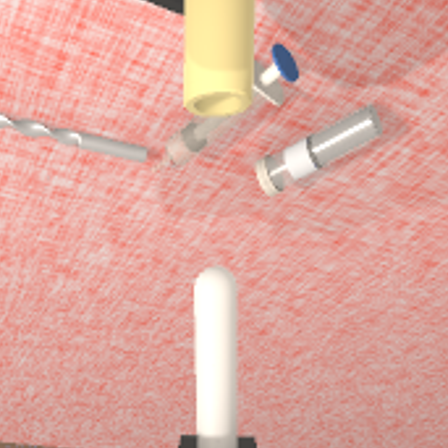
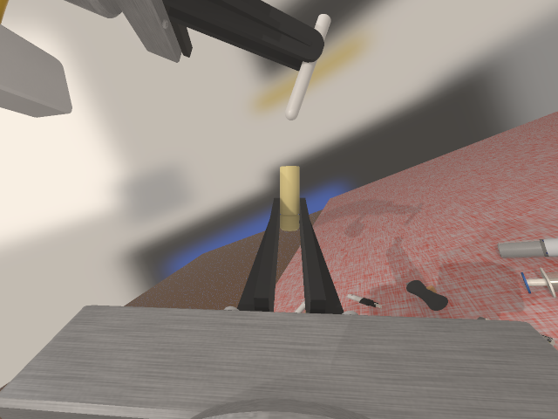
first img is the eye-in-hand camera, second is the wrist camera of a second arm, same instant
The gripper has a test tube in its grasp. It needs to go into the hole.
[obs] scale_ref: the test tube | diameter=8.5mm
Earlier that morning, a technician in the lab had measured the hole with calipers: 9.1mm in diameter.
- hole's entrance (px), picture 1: [218, 105]
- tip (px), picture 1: [215, 267]
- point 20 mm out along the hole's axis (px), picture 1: [216, 215]
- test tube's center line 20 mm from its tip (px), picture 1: [216, 365]
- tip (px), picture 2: [289, 119]
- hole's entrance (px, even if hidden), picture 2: [289, 166]
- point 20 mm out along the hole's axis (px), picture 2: [289, 135]
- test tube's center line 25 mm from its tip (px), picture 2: [302, 82]
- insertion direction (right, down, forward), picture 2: [0.01, 0.99, 0.11]
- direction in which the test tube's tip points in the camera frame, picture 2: [-0.33, 0.94, 0.02]
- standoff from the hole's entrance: 2.97 cm
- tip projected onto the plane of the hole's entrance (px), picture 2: [289, 166]
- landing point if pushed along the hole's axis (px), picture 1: [218, 104]

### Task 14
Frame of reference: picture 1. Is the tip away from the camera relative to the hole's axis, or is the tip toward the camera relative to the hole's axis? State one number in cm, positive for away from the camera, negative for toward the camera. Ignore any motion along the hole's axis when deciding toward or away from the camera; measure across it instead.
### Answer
-0.02

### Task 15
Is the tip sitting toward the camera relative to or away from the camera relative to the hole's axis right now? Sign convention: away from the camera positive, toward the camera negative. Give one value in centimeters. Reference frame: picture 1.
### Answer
-0.02

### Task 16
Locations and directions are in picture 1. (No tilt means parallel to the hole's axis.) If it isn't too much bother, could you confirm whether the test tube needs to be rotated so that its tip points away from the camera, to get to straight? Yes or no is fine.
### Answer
Yes
